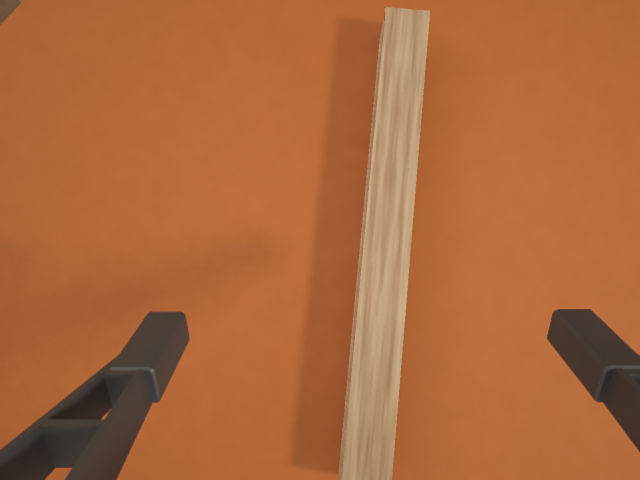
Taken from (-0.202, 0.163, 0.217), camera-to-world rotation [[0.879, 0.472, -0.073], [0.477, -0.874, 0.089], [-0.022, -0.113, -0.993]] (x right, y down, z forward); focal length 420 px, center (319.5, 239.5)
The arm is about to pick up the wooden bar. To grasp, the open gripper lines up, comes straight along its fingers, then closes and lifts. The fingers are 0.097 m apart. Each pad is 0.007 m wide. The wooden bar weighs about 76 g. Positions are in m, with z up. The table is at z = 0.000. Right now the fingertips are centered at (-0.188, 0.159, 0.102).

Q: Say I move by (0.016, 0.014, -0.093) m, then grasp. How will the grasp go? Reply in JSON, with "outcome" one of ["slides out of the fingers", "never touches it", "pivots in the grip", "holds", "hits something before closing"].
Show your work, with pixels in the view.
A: Open fingertips: (294, 299) and (492, 298)
Their height above the table: 0.009 m
Way in: clear.
The fingers overlap it by 0.022 m from their tips.
Width at the pads: 0.022 m
Once gripped, the pads press on it head-on.
Weight: about 76 g
Center of mass: (384, 243)
The pads can hold that.
Answer: {"outcome": "holds"}

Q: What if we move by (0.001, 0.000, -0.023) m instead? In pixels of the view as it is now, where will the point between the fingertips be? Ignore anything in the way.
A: (362, 320)

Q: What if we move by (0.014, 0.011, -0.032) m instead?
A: (409, 307)

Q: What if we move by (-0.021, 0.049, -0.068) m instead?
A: (362, 191)

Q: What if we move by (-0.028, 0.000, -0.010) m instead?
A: (281, 277)
